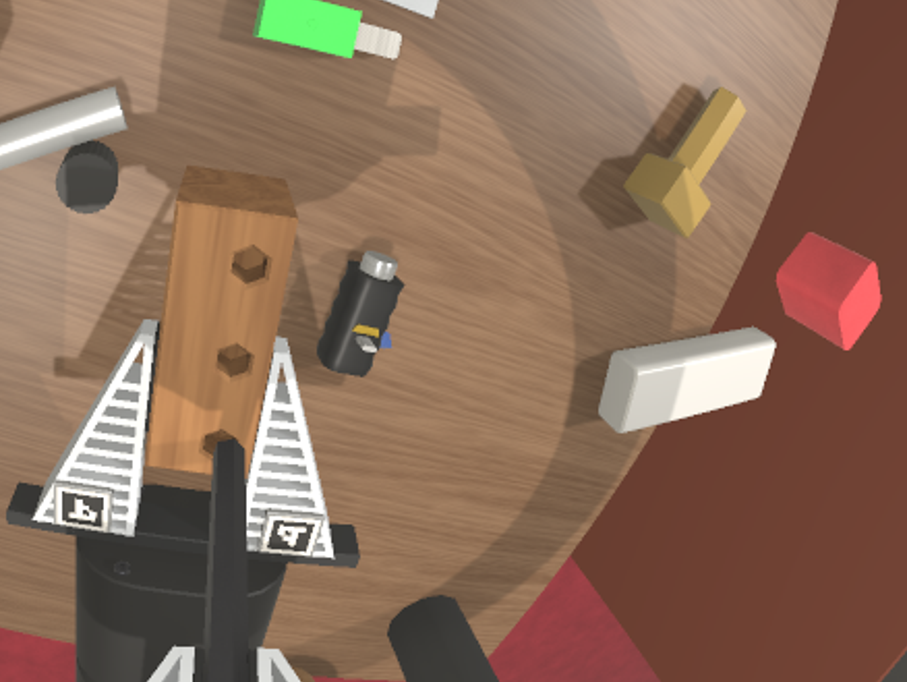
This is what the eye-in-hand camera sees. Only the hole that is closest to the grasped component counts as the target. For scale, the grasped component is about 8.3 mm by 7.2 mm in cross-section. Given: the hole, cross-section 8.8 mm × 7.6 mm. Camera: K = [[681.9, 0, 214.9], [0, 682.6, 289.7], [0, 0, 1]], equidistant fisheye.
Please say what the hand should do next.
Twist the grasped component 9.4 degrees counterclockwise, as seen from its tail end. Move the grasped component 2.7 mm left. Then guide it straight in.
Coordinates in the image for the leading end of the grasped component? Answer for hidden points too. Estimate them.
(229, 450)
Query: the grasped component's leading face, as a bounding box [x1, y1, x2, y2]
[215, 439, 242, 460]
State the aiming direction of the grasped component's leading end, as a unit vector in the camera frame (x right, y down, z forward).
[0.03, -0.38, 0.92]
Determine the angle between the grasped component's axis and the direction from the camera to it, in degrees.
35.7
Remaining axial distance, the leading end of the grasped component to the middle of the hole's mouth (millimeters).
1.1 mm
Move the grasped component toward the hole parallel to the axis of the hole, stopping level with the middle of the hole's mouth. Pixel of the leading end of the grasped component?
(229, 447)
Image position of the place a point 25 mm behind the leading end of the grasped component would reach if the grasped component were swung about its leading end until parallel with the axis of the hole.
(228, 514)
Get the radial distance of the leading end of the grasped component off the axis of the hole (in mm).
2.7
